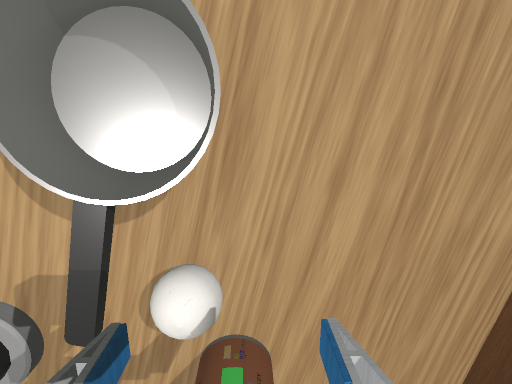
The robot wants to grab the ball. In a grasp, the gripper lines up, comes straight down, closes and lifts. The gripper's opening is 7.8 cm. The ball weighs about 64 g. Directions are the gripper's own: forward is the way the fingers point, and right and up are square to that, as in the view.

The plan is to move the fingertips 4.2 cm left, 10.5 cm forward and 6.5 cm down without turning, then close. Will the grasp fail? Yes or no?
No

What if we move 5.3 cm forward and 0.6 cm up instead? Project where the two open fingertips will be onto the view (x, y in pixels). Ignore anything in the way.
[164, 262] and [298, 260]

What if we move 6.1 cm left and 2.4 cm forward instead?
[20, 305] and [183, 302]

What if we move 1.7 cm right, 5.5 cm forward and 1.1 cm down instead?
[195, 287] and [324, 284]

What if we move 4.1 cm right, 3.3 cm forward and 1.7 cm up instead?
[233, 261] and [385, 258]
